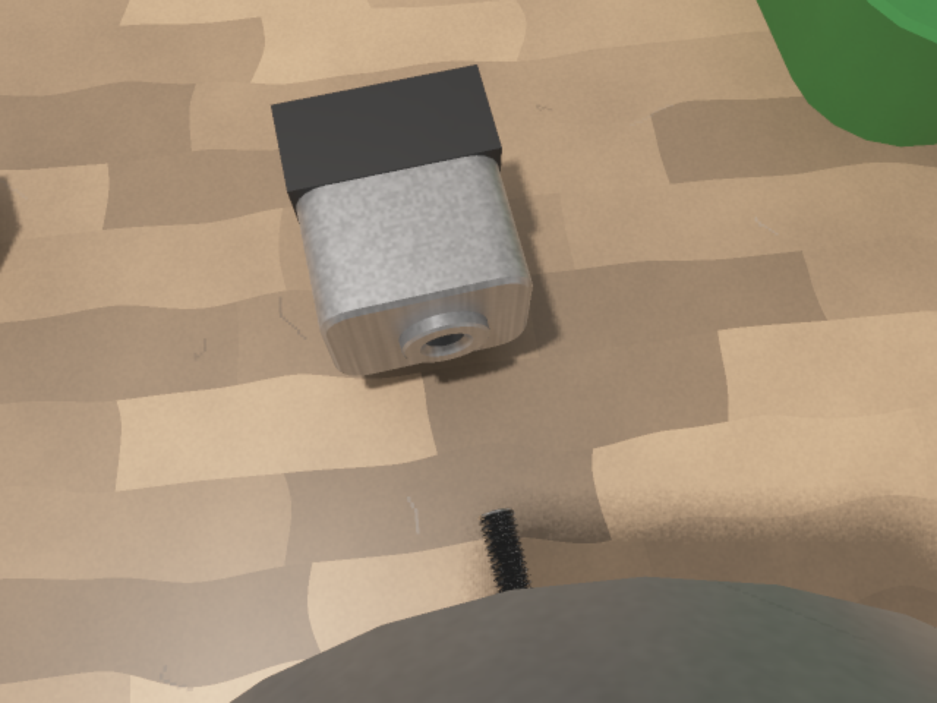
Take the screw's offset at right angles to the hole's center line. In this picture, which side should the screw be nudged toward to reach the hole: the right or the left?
It should be nudged toward the left.
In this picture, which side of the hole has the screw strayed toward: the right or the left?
It has strayed toward the right.
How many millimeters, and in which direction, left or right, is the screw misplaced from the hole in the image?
1.0 mm, right
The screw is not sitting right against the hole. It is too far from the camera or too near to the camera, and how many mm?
Too near to the camera, by 7.6 mm.
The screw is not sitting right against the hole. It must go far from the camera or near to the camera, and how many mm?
Far from the camera, by 7.6 mm.
